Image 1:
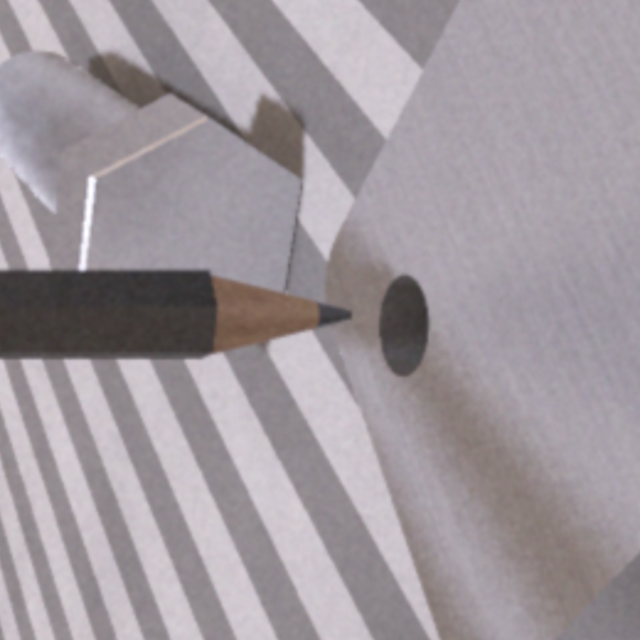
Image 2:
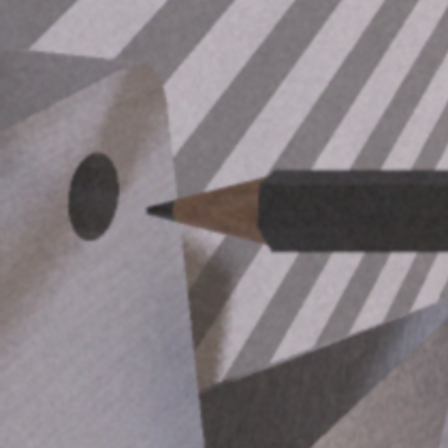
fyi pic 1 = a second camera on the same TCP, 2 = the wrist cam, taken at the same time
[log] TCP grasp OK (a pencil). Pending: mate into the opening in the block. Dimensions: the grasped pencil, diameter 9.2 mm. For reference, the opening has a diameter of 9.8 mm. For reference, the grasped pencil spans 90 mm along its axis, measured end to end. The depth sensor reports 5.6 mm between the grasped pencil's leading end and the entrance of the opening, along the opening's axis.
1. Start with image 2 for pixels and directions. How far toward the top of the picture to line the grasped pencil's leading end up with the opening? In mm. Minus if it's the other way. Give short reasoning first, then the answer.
Leading end at [147, 210], opening at [94, 196]
Gap along the axis ≈ 5.6 mm
Pushed straight in, it lands at [97, 205]
Its miss has a component of 7.9 px toward the bottom of the picture
Scale that way ≈ 9.14 px/mm
Offset = 7.9 / 9.14 = 0.9 mm
Answer: 0.9
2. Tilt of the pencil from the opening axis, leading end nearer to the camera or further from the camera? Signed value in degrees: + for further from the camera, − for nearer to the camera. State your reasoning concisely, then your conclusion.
If it were straight, the pencil would be seen about 62° from end-on
It's seen about 63° from end-on
Its rear end leans 63 - 62 = 1° further from the camera, so its leading end points nearer to the camera
Answer: -1
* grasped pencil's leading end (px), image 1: [350, 315]
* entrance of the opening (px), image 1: [403, 325]
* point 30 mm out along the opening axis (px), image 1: [98, 323]
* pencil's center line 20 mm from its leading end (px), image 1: [139, 315]
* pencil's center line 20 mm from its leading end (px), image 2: [330, 210]
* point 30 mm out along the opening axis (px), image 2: [365, 227]
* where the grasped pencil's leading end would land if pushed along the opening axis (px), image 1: [406, 315]
